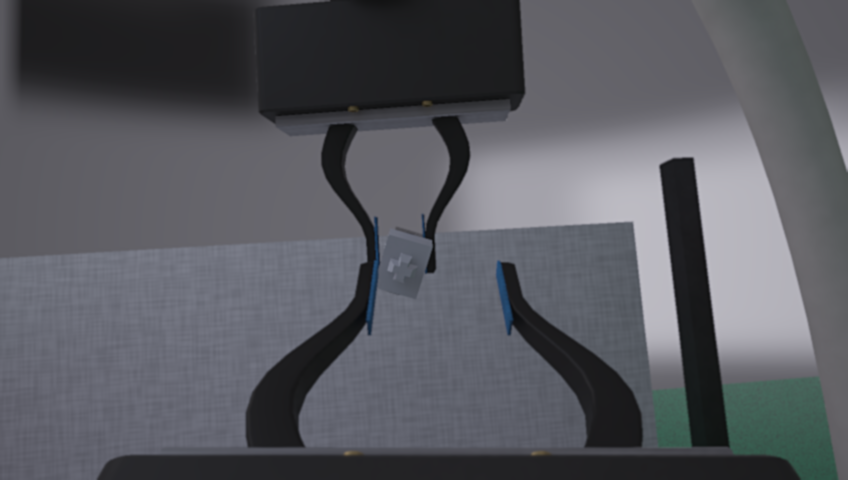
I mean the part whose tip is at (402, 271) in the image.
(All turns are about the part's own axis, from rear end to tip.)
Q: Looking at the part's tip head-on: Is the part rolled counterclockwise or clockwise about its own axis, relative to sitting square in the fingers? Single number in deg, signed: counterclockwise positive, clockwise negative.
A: -21
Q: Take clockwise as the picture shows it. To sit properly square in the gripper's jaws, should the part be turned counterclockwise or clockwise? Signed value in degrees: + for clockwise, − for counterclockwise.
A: -21
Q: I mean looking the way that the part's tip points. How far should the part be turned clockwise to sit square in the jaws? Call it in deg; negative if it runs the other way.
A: +21
